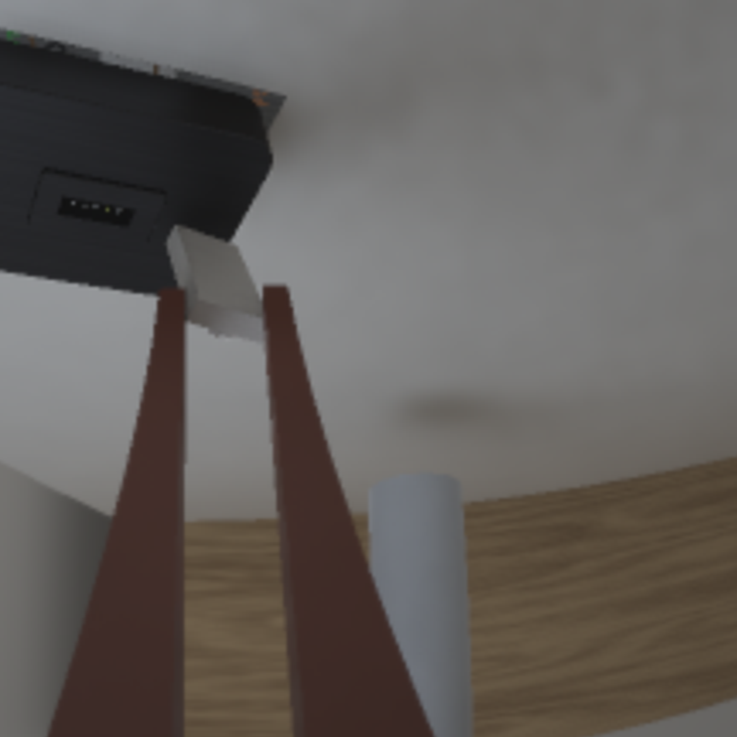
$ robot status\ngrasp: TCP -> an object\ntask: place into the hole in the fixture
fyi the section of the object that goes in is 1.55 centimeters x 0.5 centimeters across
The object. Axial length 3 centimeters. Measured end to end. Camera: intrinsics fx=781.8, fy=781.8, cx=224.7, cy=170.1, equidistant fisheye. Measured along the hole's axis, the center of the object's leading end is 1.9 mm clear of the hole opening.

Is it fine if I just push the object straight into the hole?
Not yet. Swing the object's back end 5.2 degrees left and 16.7 degrees farther from the camera, pivoting on its leading end. Twist it 9.1 degrees counterclockwise, as seen from its back end. Shift the object 22 mm left and 10 mm closer to the camera. Then guide it straight in.

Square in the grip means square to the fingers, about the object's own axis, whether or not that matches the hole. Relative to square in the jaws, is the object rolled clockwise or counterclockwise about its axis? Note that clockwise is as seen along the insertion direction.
clockwise
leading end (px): (201, 243)
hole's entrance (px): (96, 212)
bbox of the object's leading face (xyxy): [165, 223, 236, 262]
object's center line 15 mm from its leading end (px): (215, 280)
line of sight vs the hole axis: 45.4 degrees
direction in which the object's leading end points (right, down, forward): [-0.21, -0.42, 0.88]
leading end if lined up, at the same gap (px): (96, 218)
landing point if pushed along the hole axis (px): (200, 237)
